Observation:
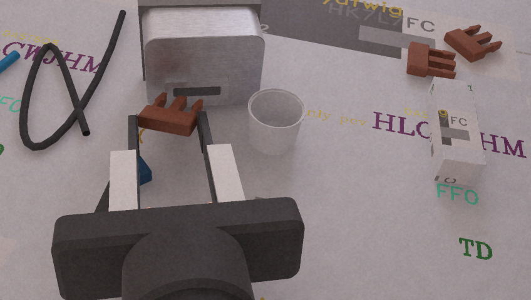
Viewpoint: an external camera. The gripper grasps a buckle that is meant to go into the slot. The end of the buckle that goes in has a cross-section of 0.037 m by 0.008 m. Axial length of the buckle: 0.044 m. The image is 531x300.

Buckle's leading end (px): (182, 100)
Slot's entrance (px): (197, 91)
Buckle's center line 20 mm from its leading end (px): (174, 111)
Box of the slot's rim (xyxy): [173, 86, 221, 97]
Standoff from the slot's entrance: 7.8 mm
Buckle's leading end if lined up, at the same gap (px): (198, 98)
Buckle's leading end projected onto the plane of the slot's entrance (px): (181, 93)
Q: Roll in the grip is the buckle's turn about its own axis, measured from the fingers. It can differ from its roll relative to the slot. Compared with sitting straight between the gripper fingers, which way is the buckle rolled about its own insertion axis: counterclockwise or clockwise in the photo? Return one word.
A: clockwise
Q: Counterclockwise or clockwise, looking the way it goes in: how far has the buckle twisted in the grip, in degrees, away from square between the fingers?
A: clockwise, 3 degrees
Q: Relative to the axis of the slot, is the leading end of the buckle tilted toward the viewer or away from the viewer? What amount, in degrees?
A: 19° away
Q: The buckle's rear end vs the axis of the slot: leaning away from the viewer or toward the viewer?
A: Toward
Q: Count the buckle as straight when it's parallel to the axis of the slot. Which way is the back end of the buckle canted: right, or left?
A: It's canted left.
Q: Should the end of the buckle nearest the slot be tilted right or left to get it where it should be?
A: left
